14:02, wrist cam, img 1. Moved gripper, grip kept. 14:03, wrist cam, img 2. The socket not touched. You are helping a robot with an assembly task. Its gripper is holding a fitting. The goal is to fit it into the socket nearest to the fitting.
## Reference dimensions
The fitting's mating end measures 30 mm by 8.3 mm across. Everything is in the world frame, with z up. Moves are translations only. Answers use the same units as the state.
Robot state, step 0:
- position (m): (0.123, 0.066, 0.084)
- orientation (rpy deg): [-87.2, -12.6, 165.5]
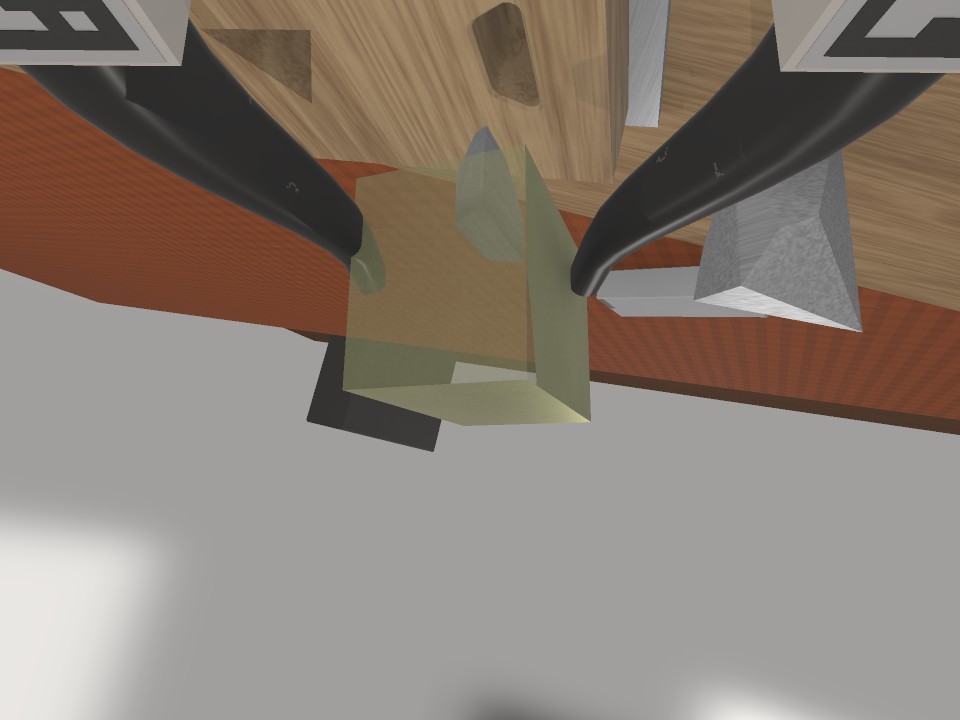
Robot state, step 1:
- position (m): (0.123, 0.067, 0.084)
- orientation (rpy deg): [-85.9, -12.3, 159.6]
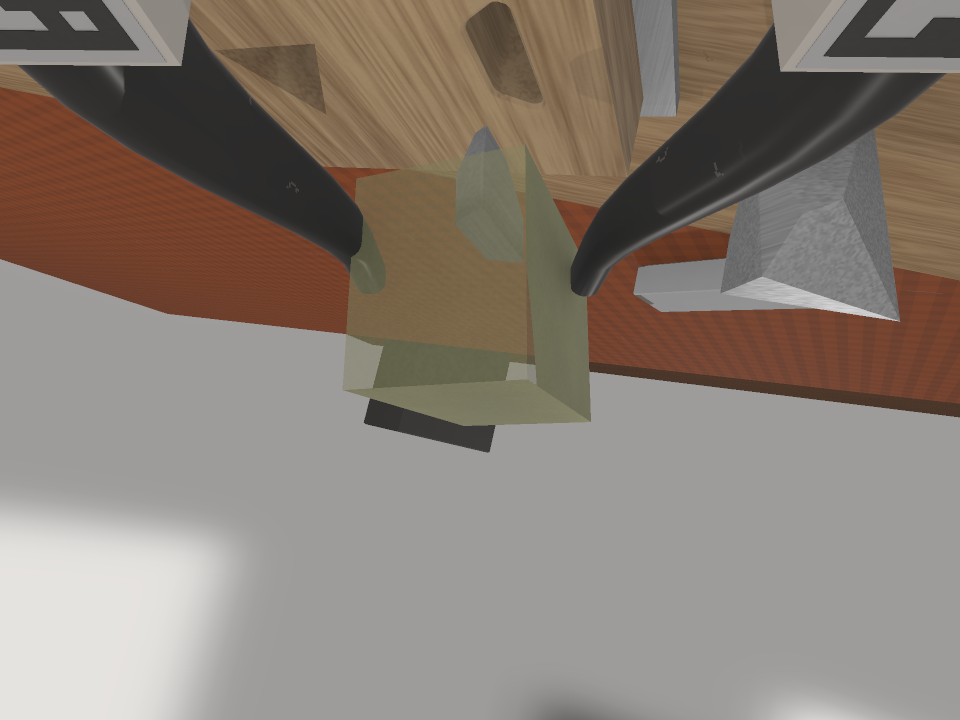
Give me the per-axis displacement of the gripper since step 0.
(0.000, 0.001, 0.000)
